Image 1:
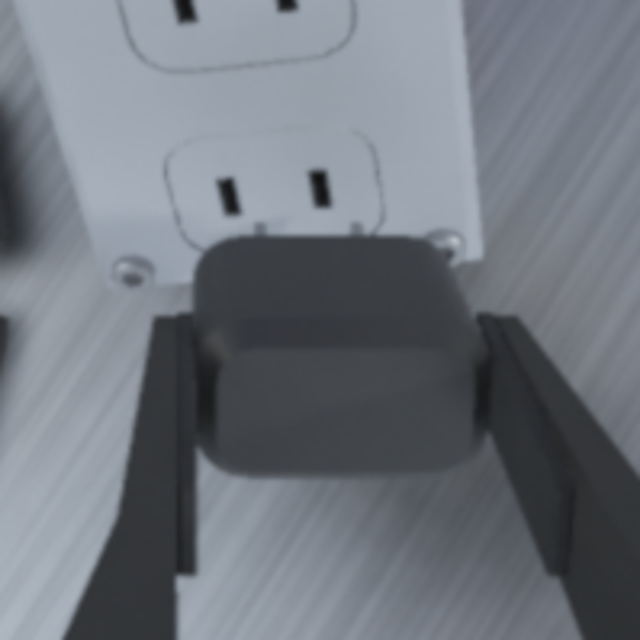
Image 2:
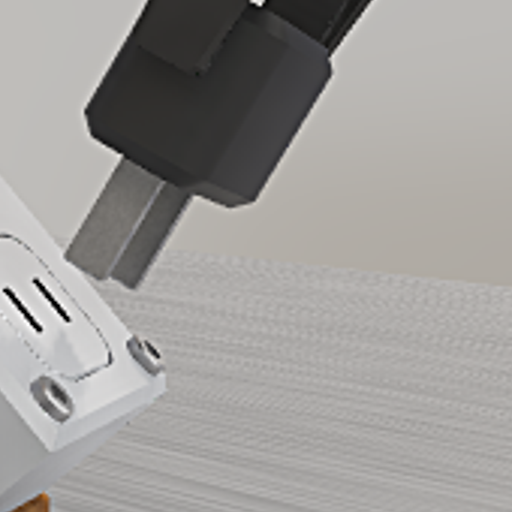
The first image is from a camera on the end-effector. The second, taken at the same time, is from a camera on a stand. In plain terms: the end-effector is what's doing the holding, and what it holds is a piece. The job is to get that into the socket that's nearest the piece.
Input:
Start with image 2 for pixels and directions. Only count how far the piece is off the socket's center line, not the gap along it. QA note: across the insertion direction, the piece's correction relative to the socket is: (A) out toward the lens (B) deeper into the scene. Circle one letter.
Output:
A
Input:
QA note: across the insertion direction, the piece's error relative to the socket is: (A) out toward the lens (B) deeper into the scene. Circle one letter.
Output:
B
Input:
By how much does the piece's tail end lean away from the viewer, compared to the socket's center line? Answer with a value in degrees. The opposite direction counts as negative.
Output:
10
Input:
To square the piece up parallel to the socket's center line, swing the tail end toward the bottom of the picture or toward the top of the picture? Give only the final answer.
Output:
Down
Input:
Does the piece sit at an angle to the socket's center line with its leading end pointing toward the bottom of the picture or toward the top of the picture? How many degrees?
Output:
Down, 19°
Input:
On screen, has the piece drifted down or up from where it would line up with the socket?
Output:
Down
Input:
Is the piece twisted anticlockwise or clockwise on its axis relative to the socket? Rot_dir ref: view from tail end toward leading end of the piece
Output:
Clockwise
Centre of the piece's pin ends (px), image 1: [306, 242]
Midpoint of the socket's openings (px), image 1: [274, 193]
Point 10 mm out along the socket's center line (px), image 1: [273, 246]
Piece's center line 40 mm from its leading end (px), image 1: [345, 411]
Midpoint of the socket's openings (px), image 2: [37, 305]
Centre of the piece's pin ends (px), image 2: [99, 275]
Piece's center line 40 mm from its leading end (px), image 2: [258, 10]
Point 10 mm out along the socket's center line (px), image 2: [93, 257]
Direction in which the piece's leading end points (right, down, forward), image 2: [-0.47, 0.85, 0.23]
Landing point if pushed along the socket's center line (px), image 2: [55, 312]
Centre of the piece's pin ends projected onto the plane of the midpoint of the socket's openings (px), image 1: [306, 200]
